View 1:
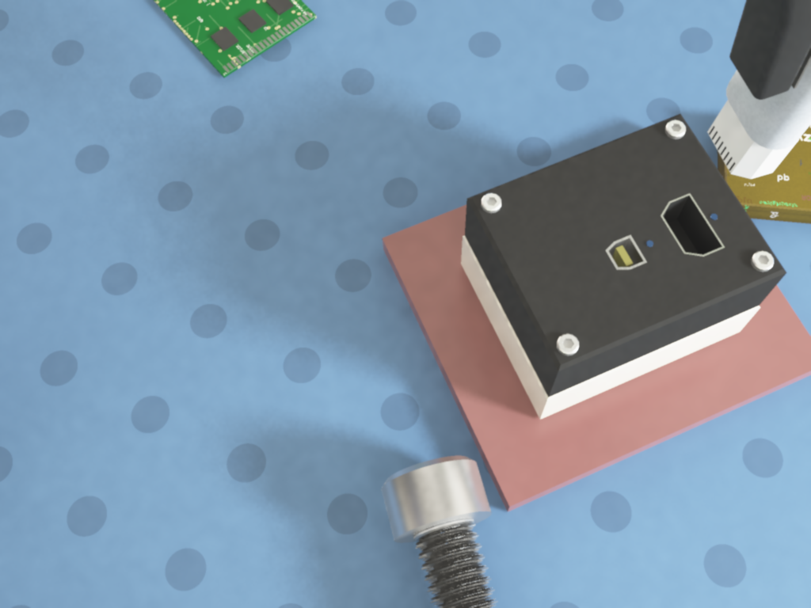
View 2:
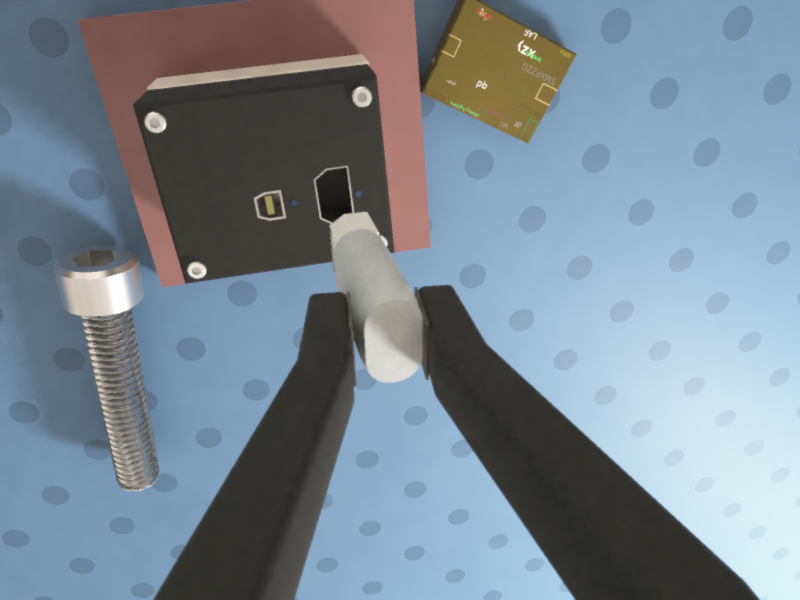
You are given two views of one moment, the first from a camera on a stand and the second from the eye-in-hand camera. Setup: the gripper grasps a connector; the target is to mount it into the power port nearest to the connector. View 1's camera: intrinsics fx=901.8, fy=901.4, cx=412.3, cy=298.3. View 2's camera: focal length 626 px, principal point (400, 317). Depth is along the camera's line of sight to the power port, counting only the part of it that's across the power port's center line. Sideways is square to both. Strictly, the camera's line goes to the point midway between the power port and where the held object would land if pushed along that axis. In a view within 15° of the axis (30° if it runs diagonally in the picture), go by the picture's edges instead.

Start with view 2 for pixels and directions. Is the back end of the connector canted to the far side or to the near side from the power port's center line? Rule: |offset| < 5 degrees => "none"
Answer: none
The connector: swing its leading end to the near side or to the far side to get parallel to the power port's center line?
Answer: far side
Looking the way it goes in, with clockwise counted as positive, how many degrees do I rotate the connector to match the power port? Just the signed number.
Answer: -4
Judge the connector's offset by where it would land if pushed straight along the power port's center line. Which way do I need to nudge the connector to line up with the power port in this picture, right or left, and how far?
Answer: Left, 1 mm
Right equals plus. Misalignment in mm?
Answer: 1 mm
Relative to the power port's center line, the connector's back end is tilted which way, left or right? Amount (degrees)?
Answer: 5 degrees right
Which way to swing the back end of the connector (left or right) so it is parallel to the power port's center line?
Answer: left
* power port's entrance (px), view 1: (689, 227)
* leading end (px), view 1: (736, 148)
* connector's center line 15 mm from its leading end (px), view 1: (761, 113)
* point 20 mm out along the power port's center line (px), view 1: (708, 193)
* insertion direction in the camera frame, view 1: [0.03, 0.39, 0.92]
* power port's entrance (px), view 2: (334, 197)
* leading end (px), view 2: (349, 244)
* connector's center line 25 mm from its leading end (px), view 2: (368, 285)
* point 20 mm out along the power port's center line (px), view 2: (338, 218)
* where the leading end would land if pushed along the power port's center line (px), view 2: (338, 196)
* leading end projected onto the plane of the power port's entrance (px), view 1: (693, 225)
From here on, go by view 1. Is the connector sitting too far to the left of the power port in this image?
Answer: No
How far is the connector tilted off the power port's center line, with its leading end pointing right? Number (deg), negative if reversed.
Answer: -4
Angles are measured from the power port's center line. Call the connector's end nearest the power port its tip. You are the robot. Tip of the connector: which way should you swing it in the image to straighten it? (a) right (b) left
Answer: a
